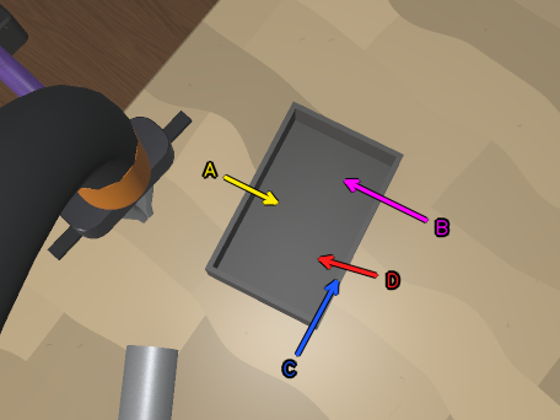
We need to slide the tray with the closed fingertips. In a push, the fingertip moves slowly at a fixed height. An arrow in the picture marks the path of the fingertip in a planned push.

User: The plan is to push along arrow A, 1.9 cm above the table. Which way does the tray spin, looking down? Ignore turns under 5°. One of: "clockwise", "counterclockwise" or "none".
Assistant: none
